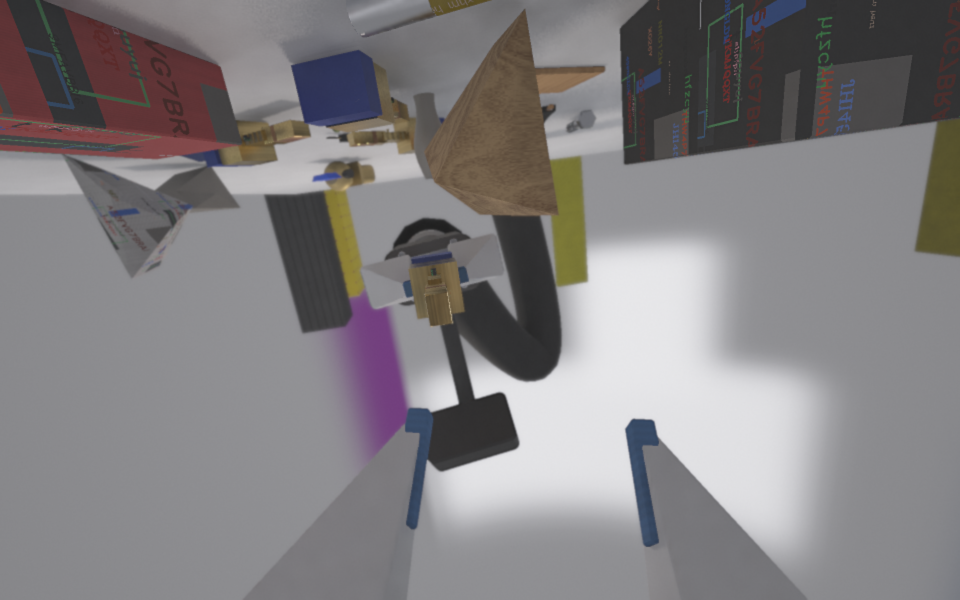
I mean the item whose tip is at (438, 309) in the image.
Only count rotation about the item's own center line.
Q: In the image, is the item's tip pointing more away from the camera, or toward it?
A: Toward

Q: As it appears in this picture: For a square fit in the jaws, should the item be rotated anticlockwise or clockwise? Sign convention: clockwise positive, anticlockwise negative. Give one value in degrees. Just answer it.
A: -6

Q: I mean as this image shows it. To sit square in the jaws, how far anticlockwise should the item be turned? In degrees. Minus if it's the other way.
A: +6
